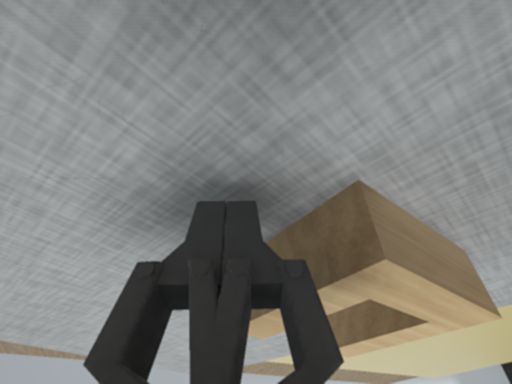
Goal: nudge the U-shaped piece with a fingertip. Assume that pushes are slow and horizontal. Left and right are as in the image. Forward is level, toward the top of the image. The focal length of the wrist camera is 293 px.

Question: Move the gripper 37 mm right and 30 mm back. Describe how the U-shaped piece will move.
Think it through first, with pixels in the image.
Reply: The push goes from (228, 217) to (317, 258).
In the image, it goes mostly right.
The center of mass is at (362, 284). Projected to the push's height, it's at (360, 276).
The push's line passes through the center of mass.
Pushing right, through the center of mass, slides it with almost no turn.
Answer: It slides along with almost no turn.
